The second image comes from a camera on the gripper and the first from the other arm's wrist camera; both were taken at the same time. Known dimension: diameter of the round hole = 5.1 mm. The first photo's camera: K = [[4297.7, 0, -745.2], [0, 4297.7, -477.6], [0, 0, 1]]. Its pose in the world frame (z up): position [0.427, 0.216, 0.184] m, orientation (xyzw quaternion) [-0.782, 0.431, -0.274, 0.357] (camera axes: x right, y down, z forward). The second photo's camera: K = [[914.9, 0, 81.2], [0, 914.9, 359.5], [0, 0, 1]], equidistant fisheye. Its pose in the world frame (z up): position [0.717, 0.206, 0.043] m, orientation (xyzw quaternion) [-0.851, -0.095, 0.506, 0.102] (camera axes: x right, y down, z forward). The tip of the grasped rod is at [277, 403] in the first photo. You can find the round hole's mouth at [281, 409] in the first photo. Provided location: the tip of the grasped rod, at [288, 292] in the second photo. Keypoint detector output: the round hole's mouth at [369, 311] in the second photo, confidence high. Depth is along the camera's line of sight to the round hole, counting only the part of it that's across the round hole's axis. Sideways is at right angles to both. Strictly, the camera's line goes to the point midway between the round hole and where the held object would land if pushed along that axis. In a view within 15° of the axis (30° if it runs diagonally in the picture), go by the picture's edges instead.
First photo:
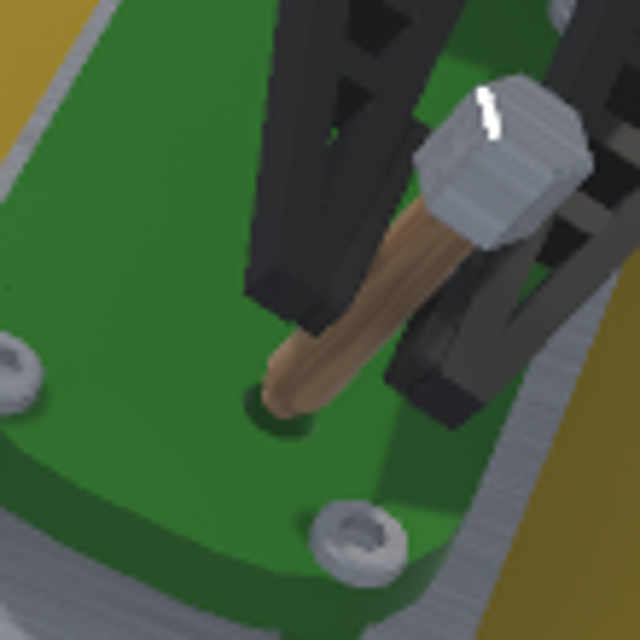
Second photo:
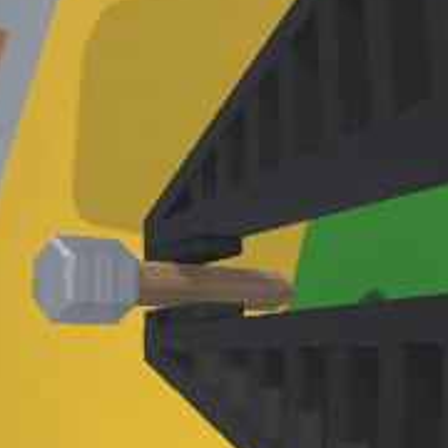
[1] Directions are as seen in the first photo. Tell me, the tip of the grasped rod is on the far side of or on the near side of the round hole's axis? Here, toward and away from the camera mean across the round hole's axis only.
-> near side

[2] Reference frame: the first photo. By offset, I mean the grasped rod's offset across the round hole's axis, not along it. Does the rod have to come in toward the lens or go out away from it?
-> out

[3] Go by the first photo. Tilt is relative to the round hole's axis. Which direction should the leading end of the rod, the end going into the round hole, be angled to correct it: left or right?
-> right

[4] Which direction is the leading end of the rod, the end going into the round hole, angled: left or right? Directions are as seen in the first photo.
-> left

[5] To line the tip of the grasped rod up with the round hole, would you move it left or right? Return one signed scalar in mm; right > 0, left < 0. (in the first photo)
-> 0.4

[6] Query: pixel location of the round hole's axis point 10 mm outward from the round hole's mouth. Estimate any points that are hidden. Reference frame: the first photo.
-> [321, 307]

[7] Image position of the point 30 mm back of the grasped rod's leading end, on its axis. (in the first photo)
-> [532, 129]

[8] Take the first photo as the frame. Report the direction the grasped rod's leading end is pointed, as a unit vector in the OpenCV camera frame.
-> [-0.37, 0.69, 0.63]

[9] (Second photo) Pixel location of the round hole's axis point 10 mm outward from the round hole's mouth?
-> [307, 283]

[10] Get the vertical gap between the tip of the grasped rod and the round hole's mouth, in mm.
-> 6.8 mm

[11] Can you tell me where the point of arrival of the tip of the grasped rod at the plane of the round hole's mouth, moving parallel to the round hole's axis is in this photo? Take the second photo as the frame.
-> [329, 310]

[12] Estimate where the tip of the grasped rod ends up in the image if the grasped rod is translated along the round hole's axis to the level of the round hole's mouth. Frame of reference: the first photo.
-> [251, 472]
